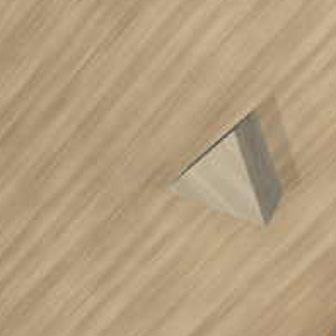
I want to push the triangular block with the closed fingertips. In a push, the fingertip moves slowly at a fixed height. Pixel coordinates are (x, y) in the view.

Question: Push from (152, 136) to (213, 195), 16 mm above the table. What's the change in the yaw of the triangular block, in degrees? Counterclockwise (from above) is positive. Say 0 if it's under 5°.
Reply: 50
